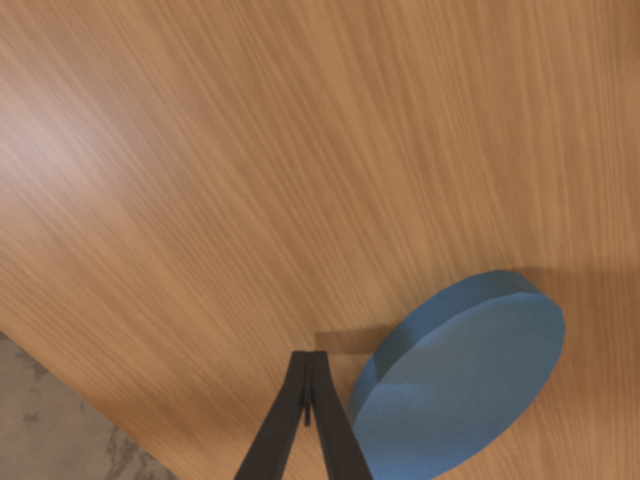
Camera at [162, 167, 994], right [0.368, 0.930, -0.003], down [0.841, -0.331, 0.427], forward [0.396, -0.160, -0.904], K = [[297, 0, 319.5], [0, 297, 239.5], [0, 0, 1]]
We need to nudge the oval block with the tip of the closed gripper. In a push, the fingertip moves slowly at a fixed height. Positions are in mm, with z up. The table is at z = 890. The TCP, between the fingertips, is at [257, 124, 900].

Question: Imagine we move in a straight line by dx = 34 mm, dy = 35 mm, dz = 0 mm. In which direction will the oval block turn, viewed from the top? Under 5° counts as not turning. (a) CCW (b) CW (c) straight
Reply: c

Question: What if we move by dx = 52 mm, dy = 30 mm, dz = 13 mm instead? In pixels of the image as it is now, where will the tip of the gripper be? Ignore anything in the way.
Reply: [415, 445]

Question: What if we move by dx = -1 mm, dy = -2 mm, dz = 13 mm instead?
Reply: [303, 388]

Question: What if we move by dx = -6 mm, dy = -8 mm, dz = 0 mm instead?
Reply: [287, 357]

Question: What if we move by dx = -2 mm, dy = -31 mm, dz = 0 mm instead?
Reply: [244, 378]
